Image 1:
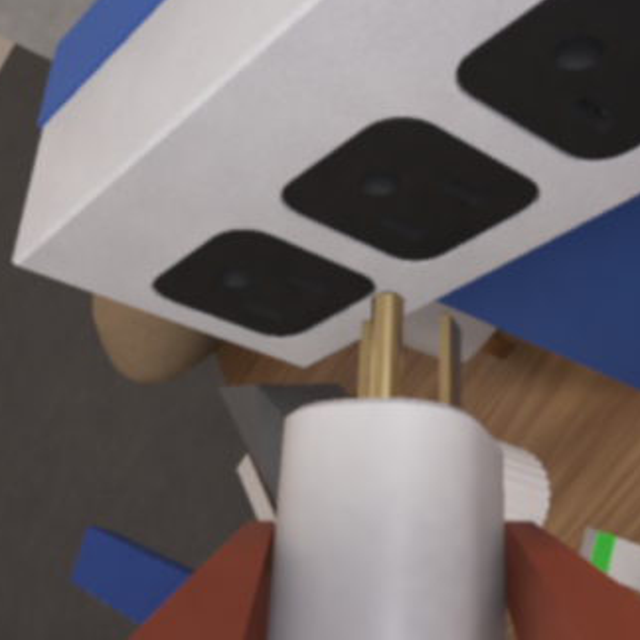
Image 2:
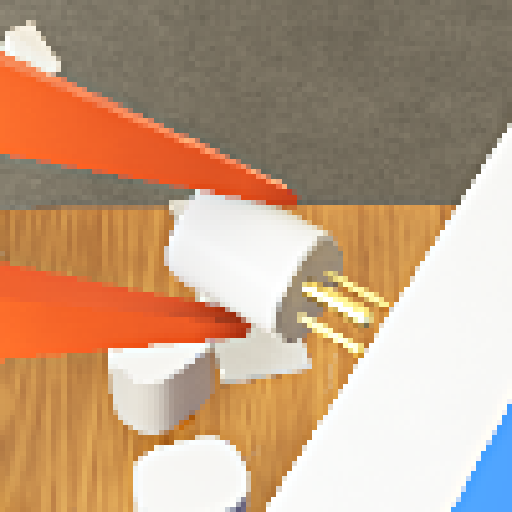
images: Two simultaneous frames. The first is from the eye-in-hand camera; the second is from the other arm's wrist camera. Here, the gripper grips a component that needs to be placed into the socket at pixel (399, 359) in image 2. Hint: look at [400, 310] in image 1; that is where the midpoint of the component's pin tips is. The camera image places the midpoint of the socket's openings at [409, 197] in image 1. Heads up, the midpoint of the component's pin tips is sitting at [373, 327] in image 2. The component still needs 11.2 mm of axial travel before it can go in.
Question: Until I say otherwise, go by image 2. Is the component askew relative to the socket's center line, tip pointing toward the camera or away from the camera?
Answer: toward
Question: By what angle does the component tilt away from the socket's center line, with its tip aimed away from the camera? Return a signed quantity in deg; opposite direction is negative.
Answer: -5.5
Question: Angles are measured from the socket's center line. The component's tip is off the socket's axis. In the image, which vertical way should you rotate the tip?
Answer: Up
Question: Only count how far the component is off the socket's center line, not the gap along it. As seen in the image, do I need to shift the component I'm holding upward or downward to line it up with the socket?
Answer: downward
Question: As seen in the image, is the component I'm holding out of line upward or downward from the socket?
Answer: upward
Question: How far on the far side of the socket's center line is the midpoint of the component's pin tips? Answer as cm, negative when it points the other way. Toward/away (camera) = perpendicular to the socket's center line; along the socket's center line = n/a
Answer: 1.34
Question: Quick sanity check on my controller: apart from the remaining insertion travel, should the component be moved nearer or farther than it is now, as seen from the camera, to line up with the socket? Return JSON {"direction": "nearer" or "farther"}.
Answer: {"direction": "nearer"}
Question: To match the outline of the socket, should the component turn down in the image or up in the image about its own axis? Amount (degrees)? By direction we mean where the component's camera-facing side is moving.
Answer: up, 28.7 degrees
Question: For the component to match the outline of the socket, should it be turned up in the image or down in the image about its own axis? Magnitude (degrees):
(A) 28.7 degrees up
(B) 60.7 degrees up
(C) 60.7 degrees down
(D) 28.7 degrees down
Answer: A
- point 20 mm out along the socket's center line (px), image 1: [414, 320]
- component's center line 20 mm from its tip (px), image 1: [396, 443]
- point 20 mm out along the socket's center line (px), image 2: [323, 324]
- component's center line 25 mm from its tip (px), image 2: [289, 280]
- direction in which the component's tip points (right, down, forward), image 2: [0.79, 0.51, -0.33]
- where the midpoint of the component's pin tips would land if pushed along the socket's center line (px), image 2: [415, 346]
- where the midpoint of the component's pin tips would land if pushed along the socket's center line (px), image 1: [398, 247]
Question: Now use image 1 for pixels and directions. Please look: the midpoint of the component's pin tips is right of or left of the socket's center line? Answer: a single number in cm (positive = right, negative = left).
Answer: -0.19
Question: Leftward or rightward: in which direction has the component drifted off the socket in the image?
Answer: Leftward
